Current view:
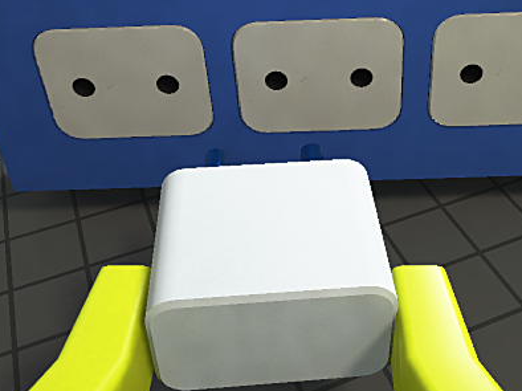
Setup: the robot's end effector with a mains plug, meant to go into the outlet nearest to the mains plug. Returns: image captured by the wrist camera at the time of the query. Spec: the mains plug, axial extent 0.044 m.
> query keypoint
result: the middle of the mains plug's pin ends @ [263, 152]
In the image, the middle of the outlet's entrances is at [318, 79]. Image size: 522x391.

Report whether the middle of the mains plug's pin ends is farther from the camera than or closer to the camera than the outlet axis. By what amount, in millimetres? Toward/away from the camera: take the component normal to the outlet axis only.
farther, 3.5 mm

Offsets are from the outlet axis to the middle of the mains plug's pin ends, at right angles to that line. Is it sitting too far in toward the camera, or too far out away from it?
Too far out away from it
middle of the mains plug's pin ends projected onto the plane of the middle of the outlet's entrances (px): [268, 90]

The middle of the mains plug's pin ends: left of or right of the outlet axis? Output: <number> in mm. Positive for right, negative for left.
-11.1

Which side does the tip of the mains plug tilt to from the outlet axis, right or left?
left
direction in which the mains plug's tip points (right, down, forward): [-0.09, -0.57, 0.82]
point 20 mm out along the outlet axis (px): [320, 134]

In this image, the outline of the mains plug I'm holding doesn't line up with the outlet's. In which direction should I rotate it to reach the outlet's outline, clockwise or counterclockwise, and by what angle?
Counterclockwise, 2.4°.

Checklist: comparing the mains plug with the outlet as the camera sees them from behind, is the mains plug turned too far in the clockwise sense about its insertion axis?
Yes

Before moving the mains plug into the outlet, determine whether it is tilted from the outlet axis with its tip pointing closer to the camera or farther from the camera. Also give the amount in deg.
farther, 0.4 deg
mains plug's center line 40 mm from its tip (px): [273, 319]
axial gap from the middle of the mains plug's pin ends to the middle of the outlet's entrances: 22.0 mm
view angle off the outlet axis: 33.4 deg
